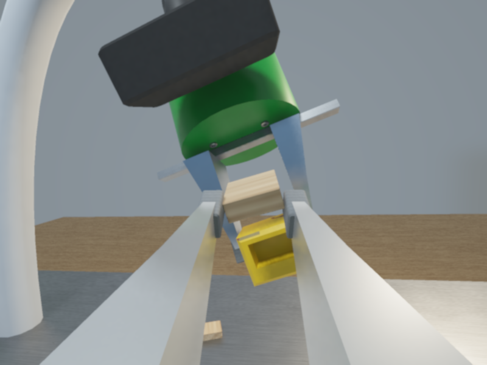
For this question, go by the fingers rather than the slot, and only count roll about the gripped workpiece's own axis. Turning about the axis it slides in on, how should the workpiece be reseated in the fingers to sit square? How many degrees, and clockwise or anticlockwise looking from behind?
17 degrees clockwise
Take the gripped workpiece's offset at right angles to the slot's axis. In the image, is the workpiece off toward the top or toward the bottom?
Top
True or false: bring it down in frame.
True
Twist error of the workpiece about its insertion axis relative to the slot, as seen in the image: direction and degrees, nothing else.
clockwise 5°
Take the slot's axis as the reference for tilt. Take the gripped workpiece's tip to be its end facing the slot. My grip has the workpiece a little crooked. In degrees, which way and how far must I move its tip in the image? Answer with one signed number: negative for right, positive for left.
-6°
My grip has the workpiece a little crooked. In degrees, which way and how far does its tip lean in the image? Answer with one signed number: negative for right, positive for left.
6°
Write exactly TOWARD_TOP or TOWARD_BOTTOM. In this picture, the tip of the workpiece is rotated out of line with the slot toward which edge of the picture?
TOWARD_TOP
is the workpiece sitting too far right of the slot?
no
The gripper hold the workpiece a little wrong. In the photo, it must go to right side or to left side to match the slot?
Right side
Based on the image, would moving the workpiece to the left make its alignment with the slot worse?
Yes
